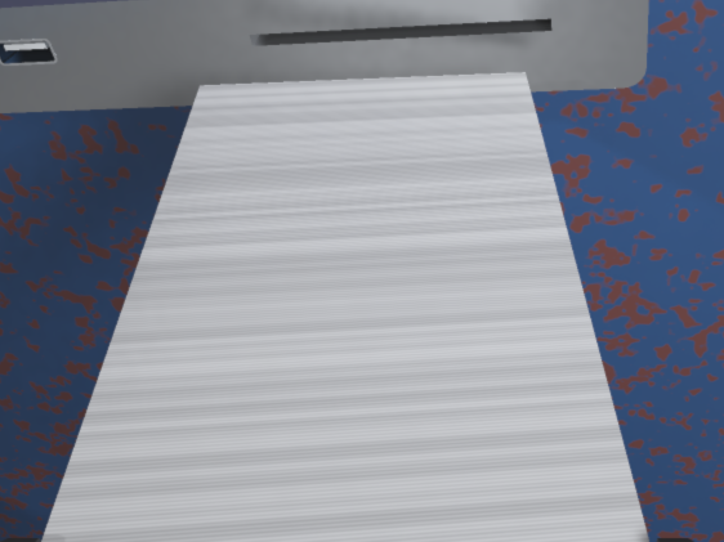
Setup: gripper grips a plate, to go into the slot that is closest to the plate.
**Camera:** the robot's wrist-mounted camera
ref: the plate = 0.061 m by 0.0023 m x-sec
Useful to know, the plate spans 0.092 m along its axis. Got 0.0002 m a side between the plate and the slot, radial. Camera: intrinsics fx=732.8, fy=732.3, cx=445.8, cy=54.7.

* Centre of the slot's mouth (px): [397, 32]
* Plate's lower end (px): [365, 83]
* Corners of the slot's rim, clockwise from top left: [249, 34], [551, 18], [551, 30], [252, 46]
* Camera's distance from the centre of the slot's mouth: 14.7 cm
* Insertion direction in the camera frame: [0.09, -0.50, 0.86]
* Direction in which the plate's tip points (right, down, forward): [-0.07, -0.57, 0.82]
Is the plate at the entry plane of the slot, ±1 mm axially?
No
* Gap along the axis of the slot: 12.5 mm
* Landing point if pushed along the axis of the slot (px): [376, 50]
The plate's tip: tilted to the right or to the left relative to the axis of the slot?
Left
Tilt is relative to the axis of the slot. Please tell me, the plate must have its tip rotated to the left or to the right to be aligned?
To the right.
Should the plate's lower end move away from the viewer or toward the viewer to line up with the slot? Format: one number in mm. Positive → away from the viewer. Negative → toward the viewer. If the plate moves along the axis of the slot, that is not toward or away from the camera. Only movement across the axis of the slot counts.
-5.4
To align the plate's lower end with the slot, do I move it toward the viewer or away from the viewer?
Toward
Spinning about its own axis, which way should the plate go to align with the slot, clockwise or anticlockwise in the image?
It should go anticlockwise.
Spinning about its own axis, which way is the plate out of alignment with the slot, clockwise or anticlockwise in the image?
It's out clockwise.
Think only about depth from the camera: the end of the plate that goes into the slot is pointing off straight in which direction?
Toward the camera
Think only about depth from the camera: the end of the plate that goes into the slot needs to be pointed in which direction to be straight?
Away from the camera
